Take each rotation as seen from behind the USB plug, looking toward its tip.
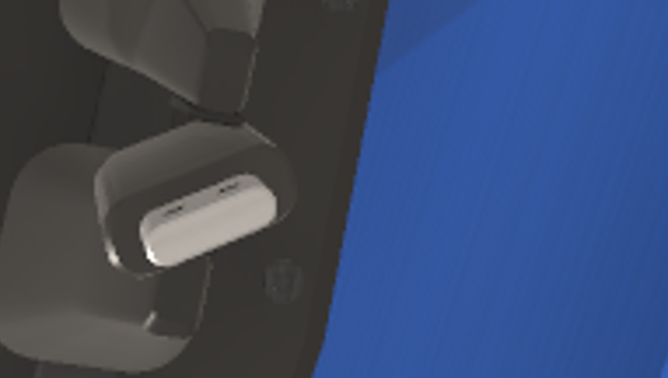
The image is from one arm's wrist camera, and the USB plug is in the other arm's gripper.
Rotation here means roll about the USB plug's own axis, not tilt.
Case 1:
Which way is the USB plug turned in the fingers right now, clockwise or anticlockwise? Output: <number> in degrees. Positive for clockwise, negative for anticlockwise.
31
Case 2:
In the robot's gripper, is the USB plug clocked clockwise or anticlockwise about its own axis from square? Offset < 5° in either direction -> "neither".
Clockwise
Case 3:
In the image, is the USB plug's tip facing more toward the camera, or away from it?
Toward
